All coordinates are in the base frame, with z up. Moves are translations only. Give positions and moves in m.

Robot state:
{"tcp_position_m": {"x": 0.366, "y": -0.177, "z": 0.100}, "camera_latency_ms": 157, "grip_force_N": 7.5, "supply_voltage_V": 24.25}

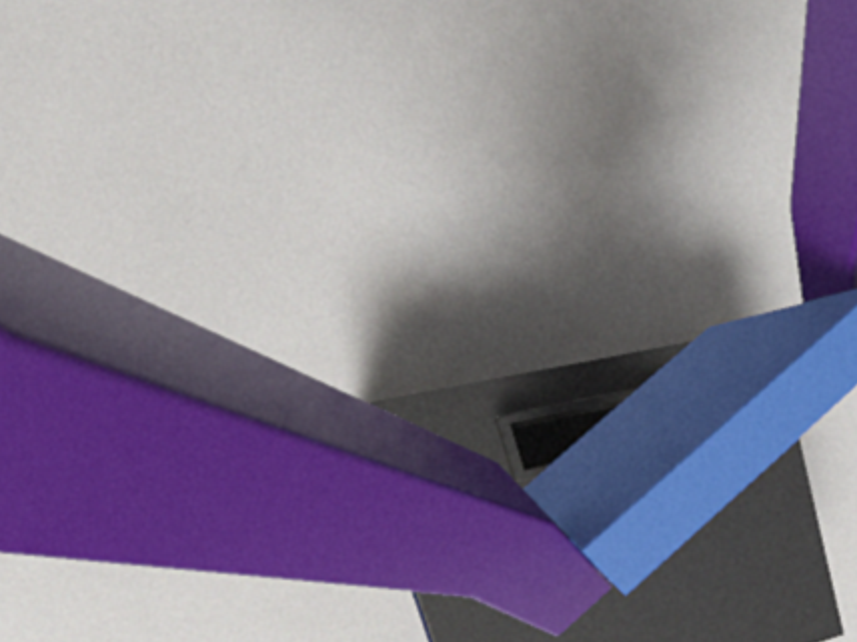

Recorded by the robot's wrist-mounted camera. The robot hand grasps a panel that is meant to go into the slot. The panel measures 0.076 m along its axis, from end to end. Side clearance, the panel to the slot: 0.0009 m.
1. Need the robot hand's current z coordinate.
0.100
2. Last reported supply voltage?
24.25 V
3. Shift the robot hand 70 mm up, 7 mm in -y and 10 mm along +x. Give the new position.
{"x": 0.376, "y": -0.184, "z": 0.170}
